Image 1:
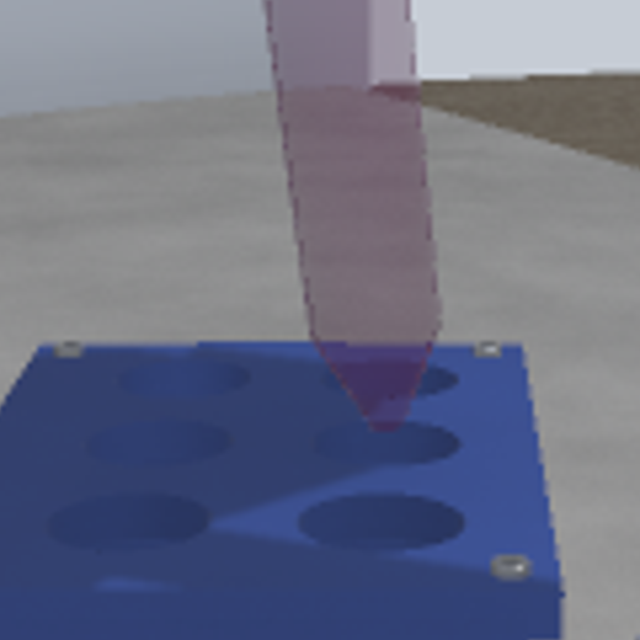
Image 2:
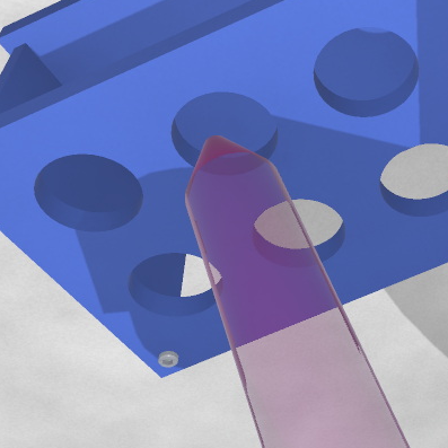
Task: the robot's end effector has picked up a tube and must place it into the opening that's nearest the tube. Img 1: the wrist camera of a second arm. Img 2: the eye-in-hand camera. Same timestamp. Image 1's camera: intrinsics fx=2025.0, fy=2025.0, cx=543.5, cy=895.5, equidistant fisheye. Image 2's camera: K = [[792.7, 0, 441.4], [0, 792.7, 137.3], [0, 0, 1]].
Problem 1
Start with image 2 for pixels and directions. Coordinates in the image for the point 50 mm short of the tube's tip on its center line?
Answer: (292, 338)
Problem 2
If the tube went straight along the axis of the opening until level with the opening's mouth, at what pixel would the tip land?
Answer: (216, 138)
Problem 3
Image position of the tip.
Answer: (215, 144)
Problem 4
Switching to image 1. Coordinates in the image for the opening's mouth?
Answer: (385, 442)
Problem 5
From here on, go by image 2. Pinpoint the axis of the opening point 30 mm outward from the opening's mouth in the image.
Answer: (214, 245)
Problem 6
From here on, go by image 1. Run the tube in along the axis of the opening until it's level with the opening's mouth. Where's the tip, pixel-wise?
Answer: (387, 438)
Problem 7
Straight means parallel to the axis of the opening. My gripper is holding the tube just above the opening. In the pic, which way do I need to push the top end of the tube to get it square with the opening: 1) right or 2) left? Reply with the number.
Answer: 1
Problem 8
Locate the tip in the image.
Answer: (387, 424)
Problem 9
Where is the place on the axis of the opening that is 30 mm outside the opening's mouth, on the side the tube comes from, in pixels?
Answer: (389, 216)
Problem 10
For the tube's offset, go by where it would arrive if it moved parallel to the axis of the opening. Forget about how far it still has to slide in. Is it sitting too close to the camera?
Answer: No
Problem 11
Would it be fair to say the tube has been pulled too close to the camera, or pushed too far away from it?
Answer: pushed
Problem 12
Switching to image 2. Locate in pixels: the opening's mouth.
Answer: (225, 135)
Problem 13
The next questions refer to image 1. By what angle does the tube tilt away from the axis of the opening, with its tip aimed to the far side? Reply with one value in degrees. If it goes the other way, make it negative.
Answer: 15
